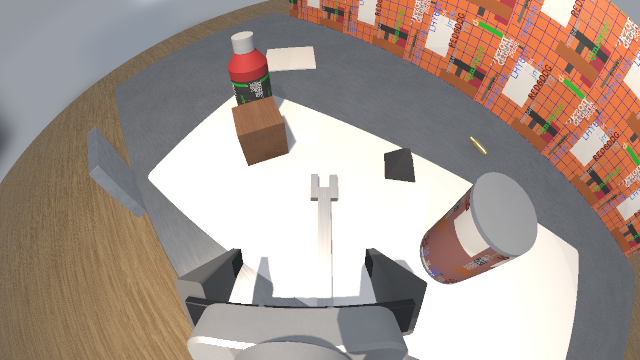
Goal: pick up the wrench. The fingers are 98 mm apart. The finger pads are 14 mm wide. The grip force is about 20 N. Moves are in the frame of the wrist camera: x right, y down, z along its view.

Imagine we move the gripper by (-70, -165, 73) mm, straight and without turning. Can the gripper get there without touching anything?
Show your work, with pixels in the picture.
Path of the gripper's tip: (302, 257) to (247, 89)
Height above the table: 60 mm to 89 mm
Nothing is in the way.
Answer: Yes.

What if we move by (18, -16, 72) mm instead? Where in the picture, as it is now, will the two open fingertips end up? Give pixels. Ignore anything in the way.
(278, 222) and (369, 220)

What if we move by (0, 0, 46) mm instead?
(256, 241) and (356, 241)
